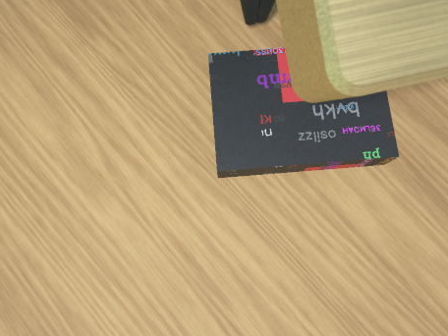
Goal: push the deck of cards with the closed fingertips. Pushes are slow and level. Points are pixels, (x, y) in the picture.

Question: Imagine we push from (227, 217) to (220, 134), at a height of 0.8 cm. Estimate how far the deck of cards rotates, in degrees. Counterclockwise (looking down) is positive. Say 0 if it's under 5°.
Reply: -21
